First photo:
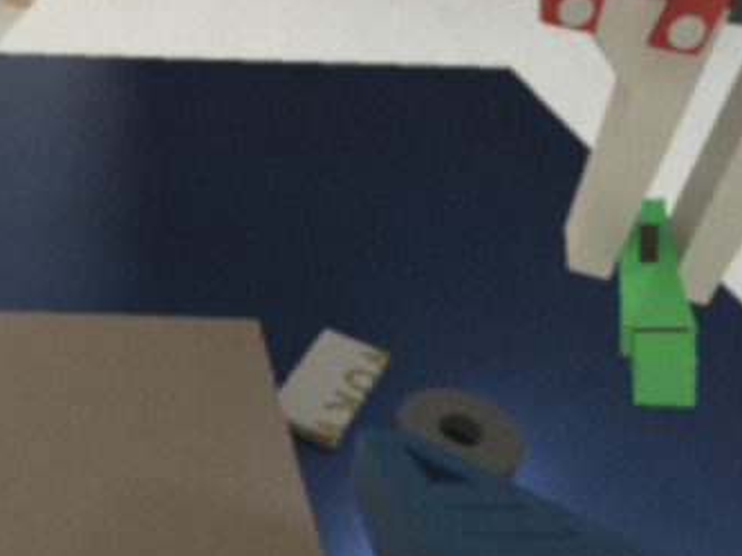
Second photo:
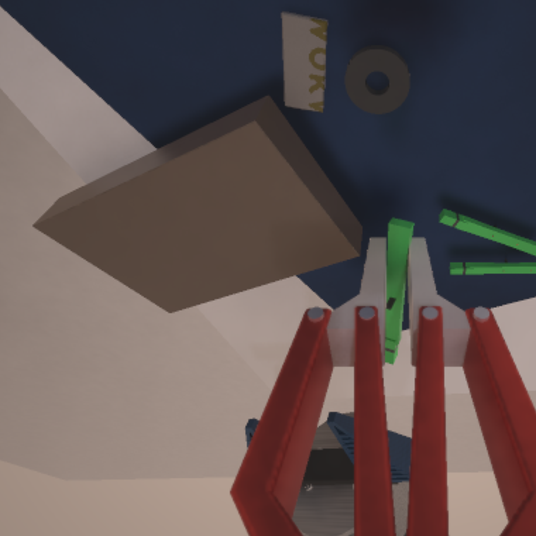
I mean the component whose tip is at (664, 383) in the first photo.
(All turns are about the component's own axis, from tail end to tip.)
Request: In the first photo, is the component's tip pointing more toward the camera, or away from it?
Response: Toward
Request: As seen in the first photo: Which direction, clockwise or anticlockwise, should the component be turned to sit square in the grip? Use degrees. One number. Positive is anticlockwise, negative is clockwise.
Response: -19
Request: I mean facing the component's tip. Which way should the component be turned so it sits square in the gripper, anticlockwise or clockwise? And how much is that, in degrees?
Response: Clockwise, 19°
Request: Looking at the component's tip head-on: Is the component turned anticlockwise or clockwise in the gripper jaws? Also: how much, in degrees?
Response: Anticlockwise, 19°
